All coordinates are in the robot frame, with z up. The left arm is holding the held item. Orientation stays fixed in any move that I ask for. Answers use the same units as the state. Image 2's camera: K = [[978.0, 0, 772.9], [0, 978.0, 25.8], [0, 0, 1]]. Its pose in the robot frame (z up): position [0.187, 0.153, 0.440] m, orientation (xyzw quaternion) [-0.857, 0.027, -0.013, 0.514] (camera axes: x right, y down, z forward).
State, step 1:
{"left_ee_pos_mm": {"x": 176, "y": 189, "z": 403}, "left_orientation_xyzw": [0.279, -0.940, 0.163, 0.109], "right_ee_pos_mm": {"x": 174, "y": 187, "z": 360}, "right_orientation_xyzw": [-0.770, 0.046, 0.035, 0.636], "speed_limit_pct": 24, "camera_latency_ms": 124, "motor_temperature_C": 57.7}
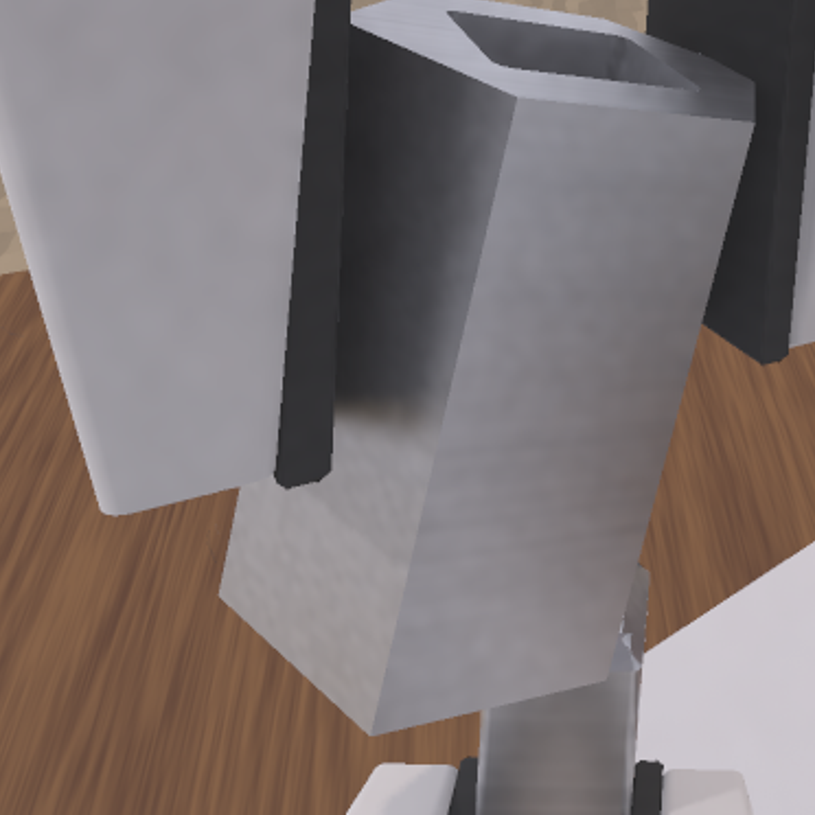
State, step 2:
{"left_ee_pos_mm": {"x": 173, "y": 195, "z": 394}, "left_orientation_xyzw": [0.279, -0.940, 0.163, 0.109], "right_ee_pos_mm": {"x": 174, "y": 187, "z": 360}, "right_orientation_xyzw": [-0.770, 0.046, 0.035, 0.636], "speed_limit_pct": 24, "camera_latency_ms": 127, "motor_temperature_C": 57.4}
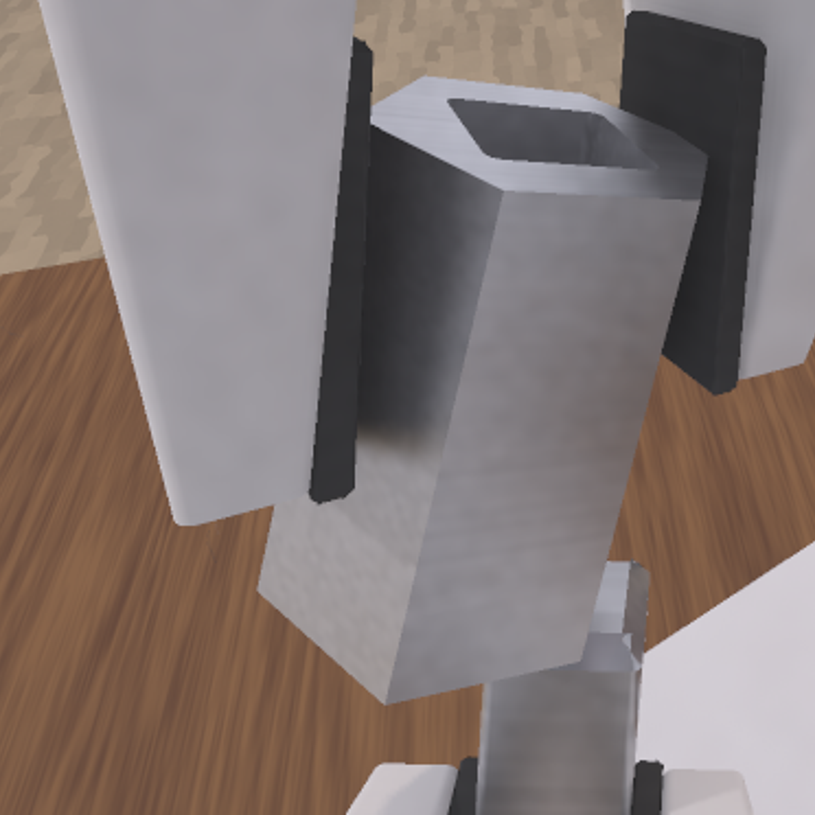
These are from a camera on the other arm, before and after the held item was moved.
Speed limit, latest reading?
24%
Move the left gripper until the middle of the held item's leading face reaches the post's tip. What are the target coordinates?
{"x": 180, "y": 196, "z": 389}
